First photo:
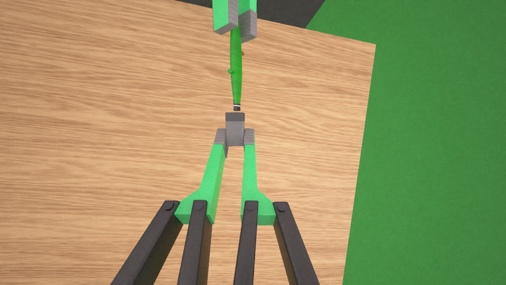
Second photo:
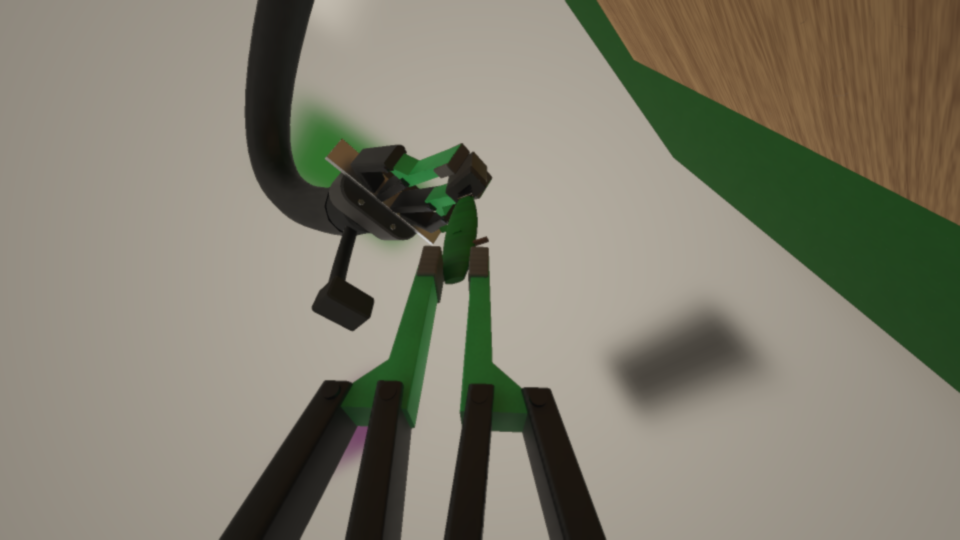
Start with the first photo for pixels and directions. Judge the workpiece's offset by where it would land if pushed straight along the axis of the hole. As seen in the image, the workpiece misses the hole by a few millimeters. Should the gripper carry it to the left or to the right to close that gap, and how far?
To the left, 1.2 mm

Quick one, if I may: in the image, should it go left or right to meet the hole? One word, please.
left
